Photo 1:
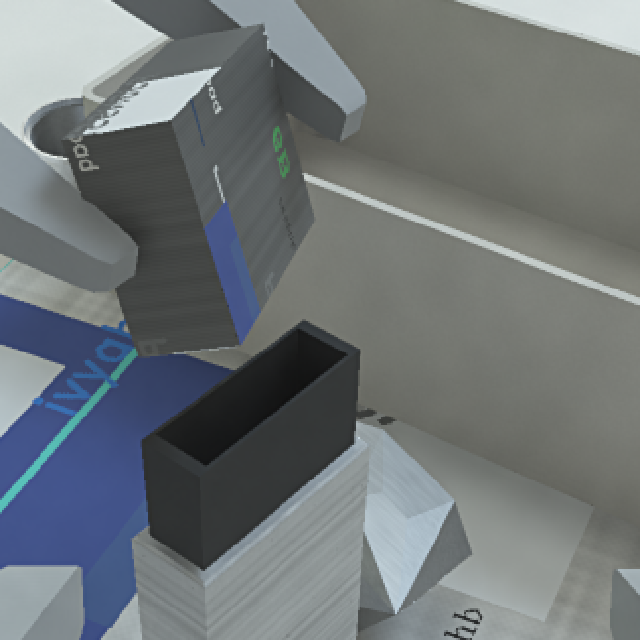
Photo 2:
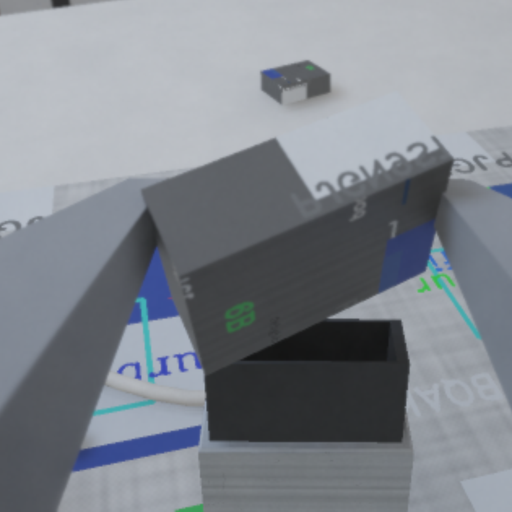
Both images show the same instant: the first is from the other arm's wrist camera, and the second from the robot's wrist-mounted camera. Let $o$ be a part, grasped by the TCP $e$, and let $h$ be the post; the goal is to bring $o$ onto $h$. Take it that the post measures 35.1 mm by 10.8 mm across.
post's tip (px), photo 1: (254, 393)
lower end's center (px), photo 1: (233, 285)
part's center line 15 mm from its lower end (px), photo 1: (202, 182)
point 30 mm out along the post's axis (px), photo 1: (253, 216)
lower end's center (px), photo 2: (300, 285)
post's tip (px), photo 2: (305, 340)
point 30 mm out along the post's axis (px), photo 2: (306, 197)
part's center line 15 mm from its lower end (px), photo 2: (299, 234)
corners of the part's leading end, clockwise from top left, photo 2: (172, 299), (379, 208), (425, 272), (205, 377)
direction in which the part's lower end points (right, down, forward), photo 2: [0.03, 0.66, 0.75]
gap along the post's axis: 16.2 mm
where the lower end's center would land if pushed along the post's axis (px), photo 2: (299, 360)
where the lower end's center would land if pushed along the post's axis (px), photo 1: (235, 375)

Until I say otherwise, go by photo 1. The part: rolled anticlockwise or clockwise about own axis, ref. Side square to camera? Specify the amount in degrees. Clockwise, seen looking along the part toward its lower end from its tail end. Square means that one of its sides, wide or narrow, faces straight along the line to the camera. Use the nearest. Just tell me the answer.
24 deg clockwise

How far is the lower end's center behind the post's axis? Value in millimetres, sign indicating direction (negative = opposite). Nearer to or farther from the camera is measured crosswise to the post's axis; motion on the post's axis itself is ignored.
3.9

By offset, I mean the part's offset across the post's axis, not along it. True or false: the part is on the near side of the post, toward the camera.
False

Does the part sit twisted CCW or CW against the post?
It sits twisted 26° CCW.

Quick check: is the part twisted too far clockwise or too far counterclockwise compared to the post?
counterclockwise

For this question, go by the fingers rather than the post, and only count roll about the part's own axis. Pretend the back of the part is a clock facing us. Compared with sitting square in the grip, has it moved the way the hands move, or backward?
It has moved backward, 27°.

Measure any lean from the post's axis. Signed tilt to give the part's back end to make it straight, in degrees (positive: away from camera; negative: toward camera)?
-15°

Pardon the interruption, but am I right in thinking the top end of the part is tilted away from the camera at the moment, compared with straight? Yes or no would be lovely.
Yes

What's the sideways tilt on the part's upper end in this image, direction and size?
Left, 15°

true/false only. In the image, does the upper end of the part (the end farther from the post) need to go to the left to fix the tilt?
false
